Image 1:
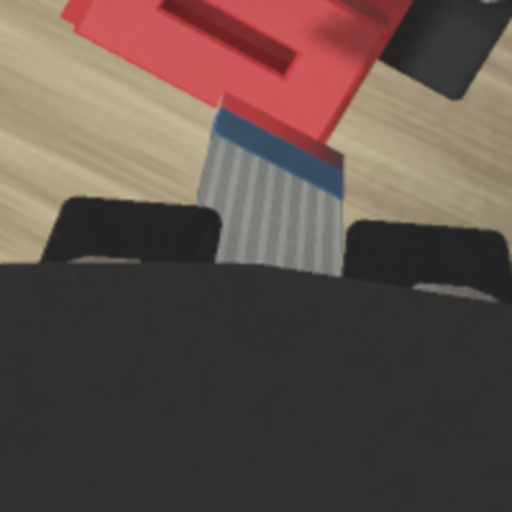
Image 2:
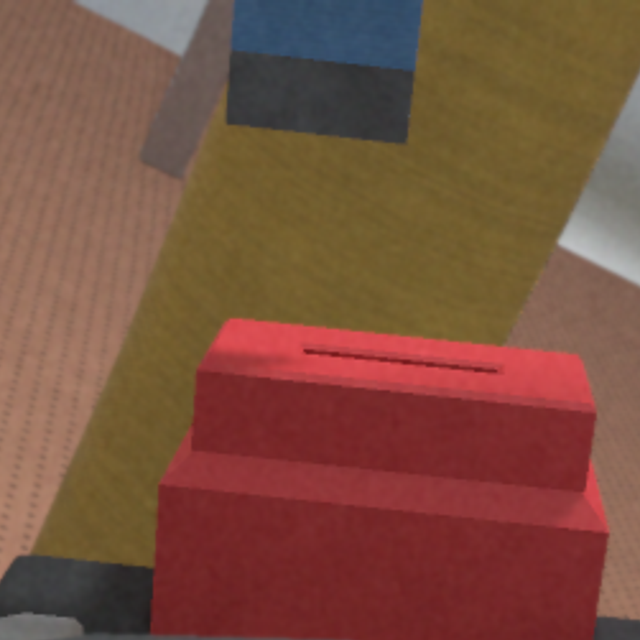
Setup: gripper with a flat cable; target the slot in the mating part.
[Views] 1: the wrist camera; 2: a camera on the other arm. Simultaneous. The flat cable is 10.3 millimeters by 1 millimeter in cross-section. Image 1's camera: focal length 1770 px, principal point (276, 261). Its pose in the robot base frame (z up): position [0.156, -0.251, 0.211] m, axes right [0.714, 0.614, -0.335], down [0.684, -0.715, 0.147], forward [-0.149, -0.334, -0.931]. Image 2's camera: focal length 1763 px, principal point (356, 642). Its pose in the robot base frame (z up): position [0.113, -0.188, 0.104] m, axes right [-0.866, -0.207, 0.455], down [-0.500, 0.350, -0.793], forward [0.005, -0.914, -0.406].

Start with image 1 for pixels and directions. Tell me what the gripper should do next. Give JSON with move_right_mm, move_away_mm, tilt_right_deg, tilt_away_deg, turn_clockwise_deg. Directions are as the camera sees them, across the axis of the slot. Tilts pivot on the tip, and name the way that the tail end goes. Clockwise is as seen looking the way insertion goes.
{"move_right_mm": -5.3, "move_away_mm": -3.2, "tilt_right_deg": 0, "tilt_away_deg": 2, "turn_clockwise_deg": 1}
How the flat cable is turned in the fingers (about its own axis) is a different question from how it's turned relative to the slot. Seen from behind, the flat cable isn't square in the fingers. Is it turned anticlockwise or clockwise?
clockwise
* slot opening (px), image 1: (229, 31)
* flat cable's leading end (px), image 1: (281, 128)
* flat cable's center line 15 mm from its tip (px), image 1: (273, 195)
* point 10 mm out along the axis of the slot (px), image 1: (220, 67)
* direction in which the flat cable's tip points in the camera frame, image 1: [0.04, -0.37, 0.93]
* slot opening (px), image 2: (400, 358)
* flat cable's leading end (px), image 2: (316, 133)
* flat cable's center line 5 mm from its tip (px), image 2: (325, 40)
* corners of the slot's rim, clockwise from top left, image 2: (304, 343), (498, 364), (499, 373), (301, 352)
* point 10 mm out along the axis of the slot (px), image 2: (419, 183)
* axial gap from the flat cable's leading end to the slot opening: 12.0 mm
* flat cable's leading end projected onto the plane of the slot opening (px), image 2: (299, 342)
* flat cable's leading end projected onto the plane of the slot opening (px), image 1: (287, 80)
